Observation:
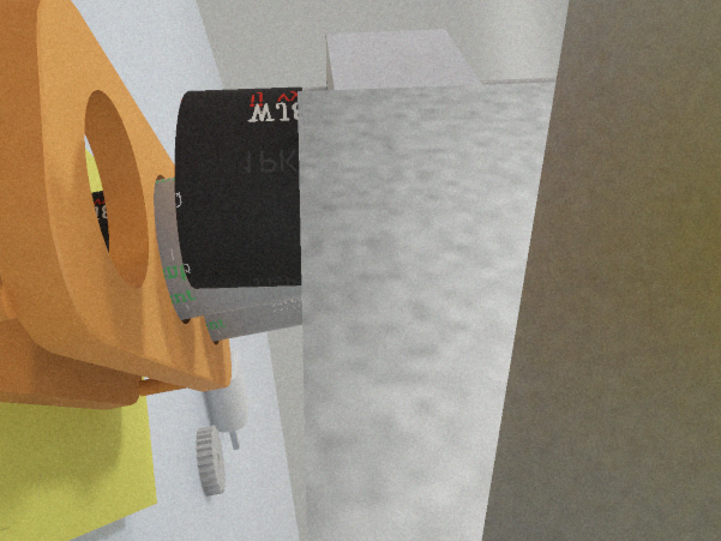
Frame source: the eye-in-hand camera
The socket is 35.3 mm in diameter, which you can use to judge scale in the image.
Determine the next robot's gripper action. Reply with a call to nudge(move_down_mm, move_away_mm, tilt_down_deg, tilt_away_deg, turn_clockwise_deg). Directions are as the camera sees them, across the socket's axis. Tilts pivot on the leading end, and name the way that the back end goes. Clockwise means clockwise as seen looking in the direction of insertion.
nudge(-2.3, 5.1, -9, 1, 0)
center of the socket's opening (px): (120, 189)
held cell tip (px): (191, 190)
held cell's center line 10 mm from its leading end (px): (251, 188)
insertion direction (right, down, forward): [-0.98, 0.18, 0.01]
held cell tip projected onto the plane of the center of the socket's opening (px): (115, 204)
